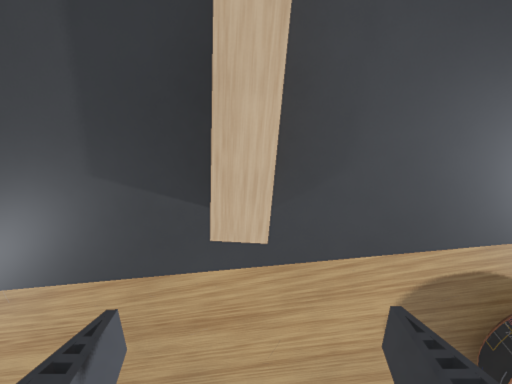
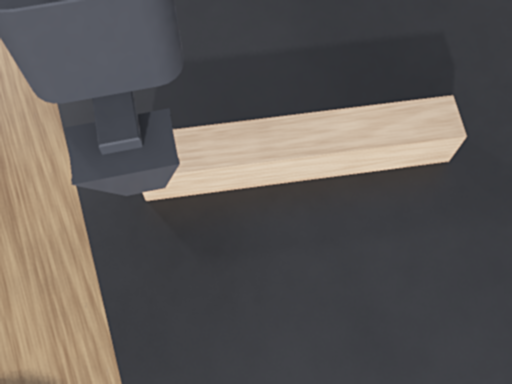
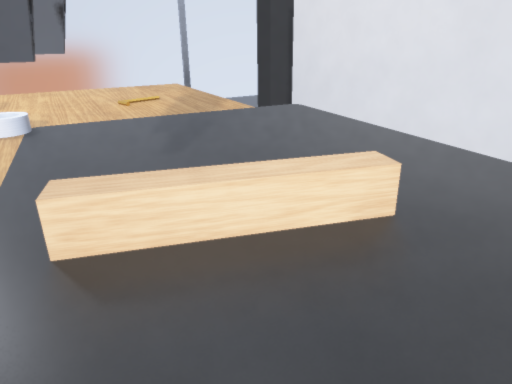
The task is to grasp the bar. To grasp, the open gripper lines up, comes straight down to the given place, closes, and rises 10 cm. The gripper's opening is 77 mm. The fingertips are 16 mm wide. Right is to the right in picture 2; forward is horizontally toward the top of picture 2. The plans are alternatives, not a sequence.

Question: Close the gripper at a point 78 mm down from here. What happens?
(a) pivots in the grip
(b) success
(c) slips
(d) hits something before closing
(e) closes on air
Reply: b

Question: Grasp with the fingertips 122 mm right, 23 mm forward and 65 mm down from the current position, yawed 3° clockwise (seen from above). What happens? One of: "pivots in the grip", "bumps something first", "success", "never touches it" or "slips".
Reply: success

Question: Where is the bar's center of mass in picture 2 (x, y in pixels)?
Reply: [298, 148]

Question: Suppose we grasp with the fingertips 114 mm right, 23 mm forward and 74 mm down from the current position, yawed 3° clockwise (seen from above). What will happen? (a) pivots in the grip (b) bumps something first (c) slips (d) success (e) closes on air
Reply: d

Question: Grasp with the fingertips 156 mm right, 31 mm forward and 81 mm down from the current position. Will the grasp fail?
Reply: No

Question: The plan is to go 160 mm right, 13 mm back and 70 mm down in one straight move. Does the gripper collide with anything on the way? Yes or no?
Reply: Yes
